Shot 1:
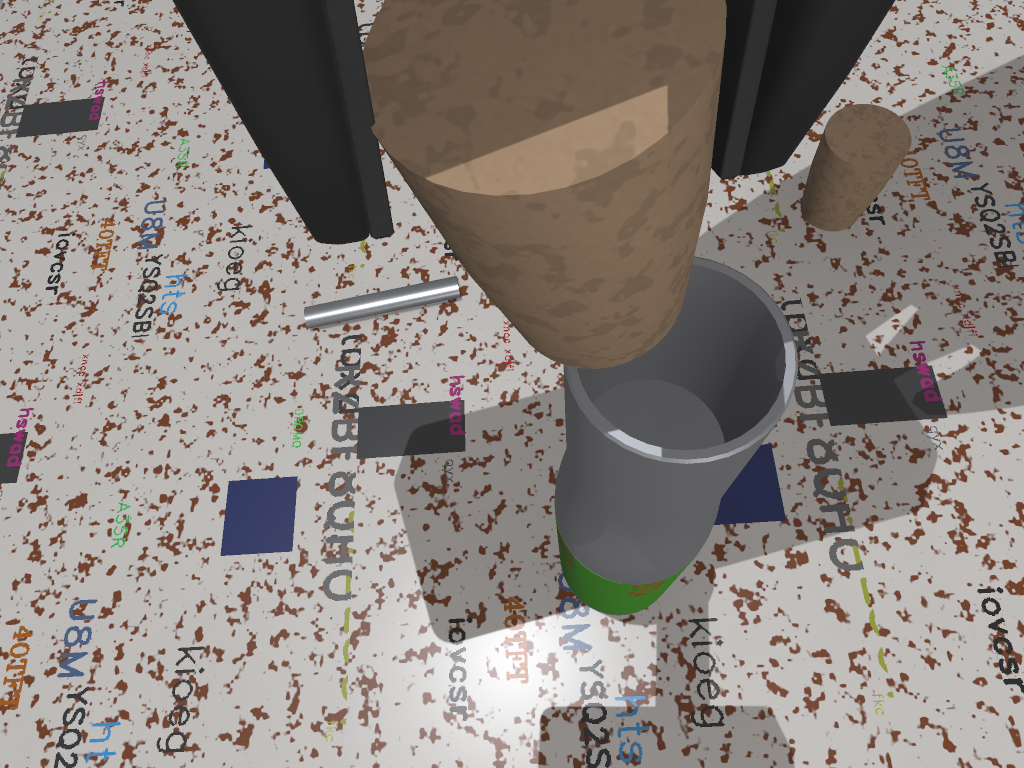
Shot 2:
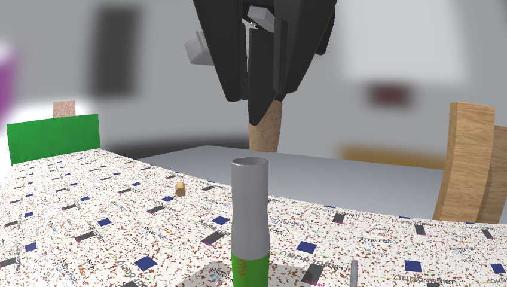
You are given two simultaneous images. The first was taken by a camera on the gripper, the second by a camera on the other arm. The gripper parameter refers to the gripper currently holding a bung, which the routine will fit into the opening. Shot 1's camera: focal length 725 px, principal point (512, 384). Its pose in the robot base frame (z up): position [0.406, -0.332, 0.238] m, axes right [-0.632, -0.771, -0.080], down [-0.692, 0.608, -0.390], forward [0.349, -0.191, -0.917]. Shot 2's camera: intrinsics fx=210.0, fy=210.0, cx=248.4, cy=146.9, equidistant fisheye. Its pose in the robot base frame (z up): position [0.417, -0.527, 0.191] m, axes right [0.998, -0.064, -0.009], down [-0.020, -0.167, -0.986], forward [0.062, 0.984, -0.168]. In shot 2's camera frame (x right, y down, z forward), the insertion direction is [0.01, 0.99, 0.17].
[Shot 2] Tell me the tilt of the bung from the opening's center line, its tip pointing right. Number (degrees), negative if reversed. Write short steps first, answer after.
Tip at (263, 151)
20 mm back along its center line: (264, 126)
If it were straight, that would be at (263, 126)
The difference has a component of 1.3 px right
At about 1.26 px/mm, that's 1.3 / 1.26 = 1.0 mm
Its top leans asin(1.0 / 20) = 3° that way, so its tip points left
=> -3
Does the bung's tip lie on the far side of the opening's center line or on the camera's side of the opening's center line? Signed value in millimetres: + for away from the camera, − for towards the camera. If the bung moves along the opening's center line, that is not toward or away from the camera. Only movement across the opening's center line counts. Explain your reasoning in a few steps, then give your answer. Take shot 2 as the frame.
Shot 2: tip at (263, 151), opening at (249, 160)
Shot 1: tip at (595, 287), opening at (679, 351)
Let g be the gap along the axis, d the offset away from shot 2's camera, and s the offset to the right in shot 2
s ≈ 10.8 mm
In shot 2 it looks 7.3 mm out along the axis: 0.97 g + 0.23 d - 0.01 s = 7.3
In shot 1 it looks 4.8 mm out along the axis: 0.45 g - 0.72 d + 0.53 s = 4.8
Solving: g = 6.4 mm, d = 5.3 mm
=> 5.3
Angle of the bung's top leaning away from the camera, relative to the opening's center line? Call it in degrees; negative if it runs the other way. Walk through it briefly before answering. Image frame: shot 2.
If it were straight, the bung would be seen about 79° from end-on
It's seen about 87° from end-on
Its top leans 87 - 79 = 8° away from the camera, so its tip points towards the camera
=> 8
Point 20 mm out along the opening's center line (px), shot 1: (704, 266)
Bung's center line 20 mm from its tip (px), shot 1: (571, 191)
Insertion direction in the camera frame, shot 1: [0.08, 0.39, 0.92]
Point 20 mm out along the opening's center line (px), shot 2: (249, 135)
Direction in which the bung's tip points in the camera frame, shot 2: [-0.05, 1.00, 0.03]
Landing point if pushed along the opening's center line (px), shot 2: (263, 159)
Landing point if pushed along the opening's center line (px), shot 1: (594, 312)
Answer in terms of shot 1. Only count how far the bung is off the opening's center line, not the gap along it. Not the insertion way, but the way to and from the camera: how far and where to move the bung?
3.7 mm closer to the camera
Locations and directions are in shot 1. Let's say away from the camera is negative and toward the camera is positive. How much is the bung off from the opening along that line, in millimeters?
-3.7 mm
